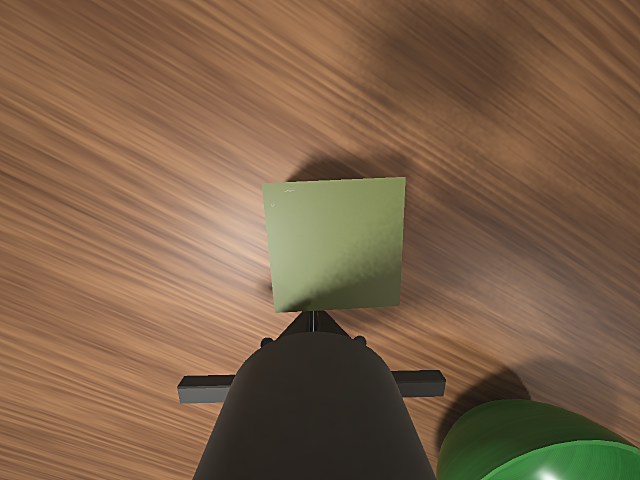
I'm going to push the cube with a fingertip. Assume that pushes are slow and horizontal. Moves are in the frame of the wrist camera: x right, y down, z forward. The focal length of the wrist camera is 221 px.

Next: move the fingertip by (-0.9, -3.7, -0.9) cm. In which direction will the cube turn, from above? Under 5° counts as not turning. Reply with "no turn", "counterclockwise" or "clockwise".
clockwise
